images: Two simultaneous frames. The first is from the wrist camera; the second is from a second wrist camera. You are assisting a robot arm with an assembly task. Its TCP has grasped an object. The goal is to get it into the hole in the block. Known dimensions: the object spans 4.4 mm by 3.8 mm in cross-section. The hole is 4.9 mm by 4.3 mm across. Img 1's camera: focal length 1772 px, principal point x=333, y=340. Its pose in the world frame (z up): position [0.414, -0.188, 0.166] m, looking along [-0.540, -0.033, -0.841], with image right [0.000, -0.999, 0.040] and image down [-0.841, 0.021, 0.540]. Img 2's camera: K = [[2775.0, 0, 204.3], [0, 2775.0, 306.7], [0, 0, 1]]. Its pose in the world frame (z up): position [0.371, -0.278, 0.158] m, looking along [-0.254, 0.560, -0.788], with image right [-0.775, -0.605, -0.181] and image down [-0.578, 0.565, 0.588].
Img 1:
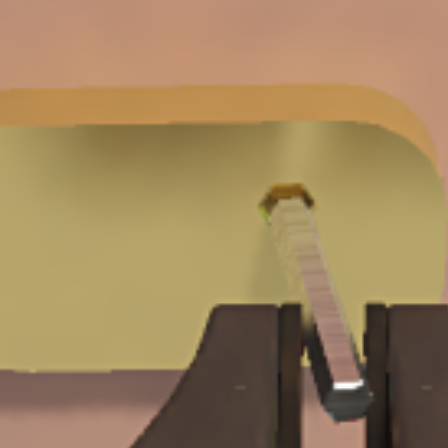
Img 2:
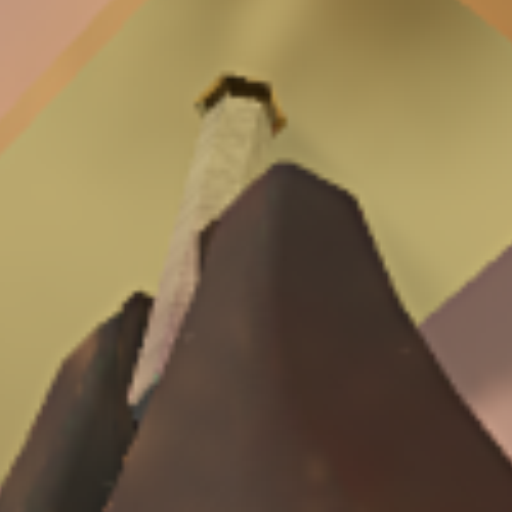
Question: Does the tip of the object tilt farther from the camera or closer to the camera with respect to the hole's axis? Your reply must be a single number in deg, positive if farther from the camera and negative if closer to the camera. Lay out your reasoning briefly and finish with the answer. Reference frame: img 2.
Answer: If it were straight, the object would be seen about 34° from end-on
It's seen about 27° from end-on
Its rear end leans 34 - 27 = 7° closer to the camera, so its tip points farther from the camera
So: +7
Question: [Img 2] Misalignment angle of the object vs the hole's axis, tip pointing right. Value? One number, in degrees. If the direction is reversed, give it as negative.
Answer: -2
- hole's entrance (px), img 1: x=287, y=207
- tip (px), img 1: x=290, y=215
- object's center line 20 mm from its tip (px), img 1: x=322, y=320
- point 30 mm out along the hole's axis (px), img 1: x=294, y=380
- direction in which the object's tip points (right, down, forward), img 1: [-0.16, -0.52, 0.84]
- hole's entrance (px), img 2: x=240, y=112
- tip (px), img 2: x=239, y=123
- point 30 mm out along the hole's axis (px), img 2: x=145, y=410
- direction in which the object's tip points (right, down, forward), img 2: [0.12, -0.50, 0.86]
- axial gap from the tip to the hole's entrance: 1.5 mm
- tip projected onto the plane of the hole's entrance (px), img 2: x=243, y=111
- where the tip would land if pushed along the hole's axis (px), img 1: x=289, y=207
